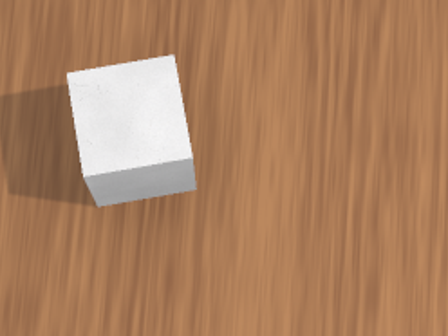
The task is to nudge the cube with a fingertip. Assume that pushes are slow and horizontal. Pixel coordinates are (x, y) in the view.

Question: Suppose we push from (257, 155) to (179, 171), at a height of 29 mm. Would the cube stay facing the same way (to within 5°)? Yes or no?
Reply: No
